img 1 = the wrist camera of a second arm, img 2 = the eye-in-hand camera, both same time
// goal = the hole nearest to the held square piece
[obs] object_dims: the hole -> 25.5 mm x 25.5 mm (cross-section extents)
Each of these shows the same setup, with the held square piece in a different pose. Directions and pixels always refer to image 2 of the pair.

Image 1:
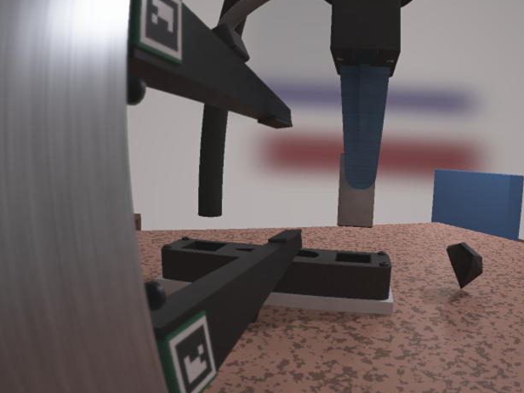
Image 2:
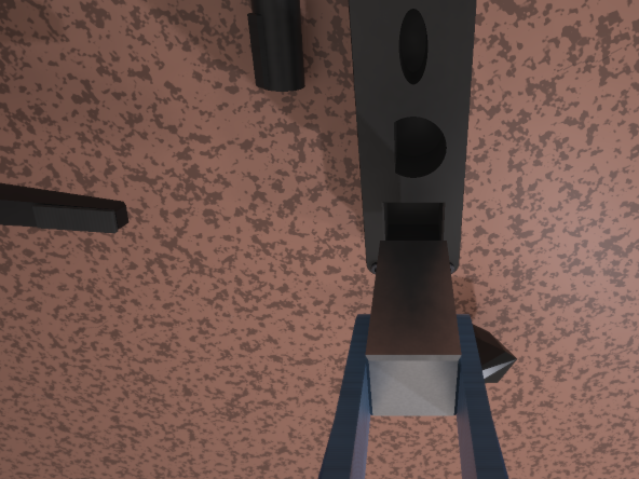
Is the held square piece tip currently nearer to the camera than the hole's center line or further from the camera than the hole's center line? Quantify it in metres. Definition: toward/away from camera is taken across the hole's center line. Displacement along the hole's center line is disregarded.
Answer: 0.0000 m
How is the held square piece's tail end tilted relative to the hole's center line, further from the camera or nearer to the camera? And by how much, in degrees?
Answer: 0°
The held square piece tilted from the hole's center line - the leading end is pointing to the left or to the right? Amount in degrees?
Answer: 0°
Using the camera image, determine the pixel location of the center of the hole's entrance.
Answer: (413, 228)
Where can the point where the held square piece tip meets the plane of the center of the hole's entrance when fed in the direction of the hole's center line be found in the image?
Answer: (413, 228)

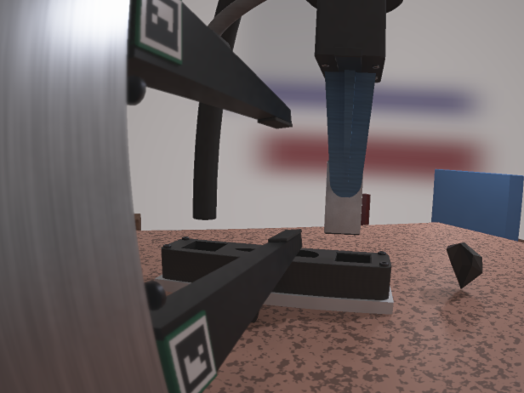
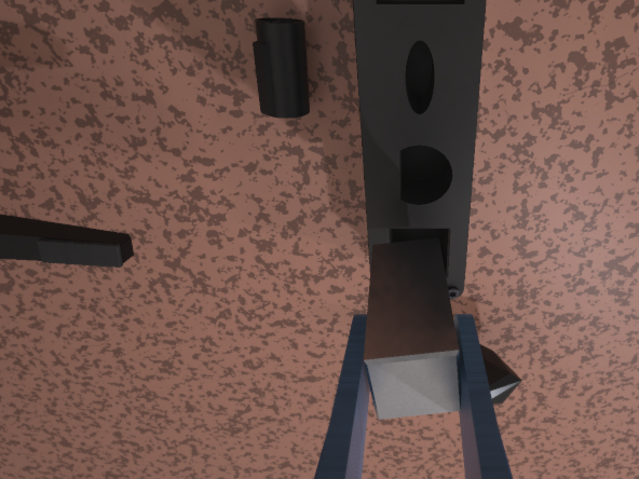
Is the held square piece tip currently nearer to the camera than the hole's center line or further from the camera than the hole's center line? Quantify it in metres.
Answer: 0.0095 m nearer
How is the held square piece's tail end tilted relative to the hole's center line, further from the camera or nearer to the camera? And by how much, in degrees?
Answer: 0°
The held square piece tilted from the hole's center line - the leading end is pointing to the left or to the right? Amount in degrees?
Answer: 3° left
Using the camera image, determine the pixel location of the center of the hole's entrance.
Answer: (418, 253)
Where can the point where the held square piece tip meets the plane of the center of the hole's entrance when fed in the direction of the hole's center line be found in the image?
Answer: (409, 236)

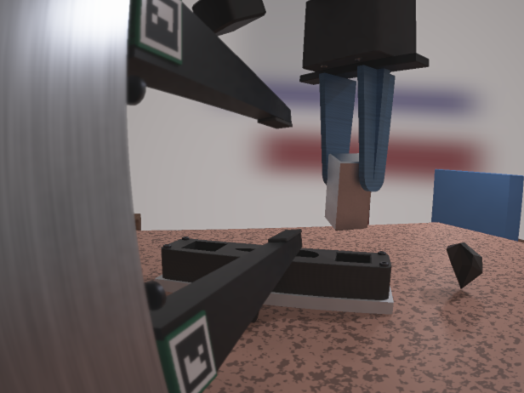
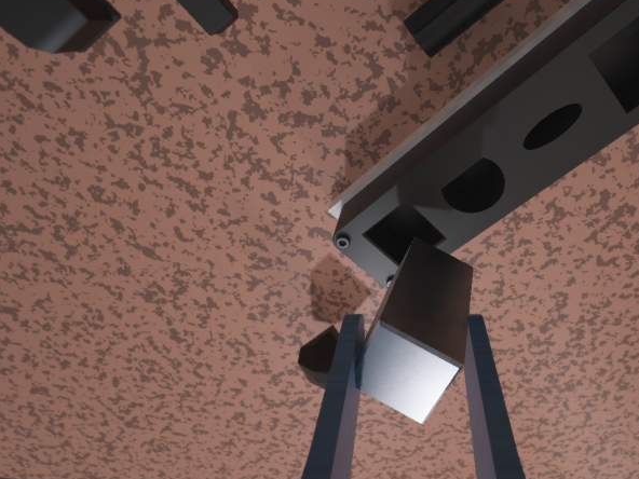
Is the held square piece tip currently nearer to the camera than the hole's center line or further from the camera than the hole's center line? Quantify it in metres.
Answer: 0.0010 m further
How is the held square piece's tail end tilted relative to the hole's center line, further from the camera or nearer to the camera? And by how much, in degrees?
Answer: 10° nearer
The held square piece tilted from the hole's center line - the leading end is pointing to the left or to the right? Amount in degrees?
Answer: 11° right
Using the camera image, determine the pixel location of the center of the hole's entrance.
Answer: (404, 236)
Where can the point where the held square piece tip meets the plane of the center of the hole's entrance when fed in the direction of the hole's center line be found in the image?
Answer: (428, 238)

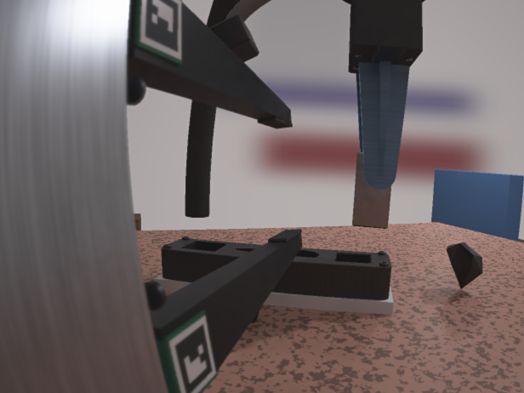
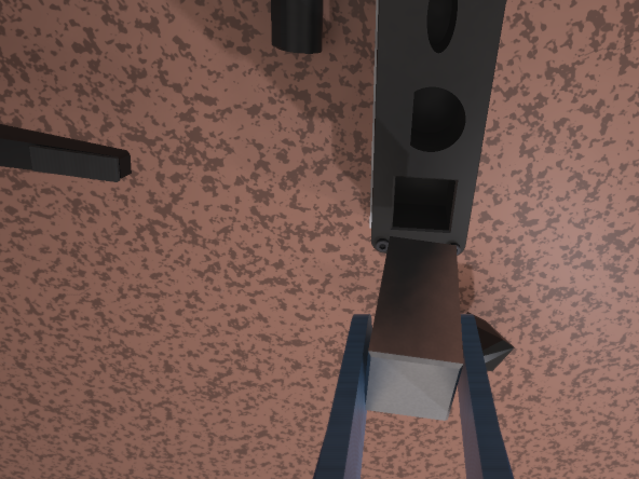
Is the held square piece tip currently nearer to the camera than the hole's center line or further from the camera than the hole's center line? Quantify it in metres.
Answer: 0.0108 m further
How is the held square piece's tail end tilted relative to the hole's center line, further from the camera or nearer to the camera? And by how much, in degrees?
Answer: 1° further
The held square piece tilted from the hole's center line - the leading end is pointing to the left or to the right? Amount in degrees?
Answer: 3° right
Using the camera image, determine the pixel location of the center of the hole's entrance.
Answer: (423, 205)
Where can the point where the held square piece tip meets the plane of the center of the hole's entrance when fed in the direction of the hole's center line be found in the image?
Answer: (418, 226)
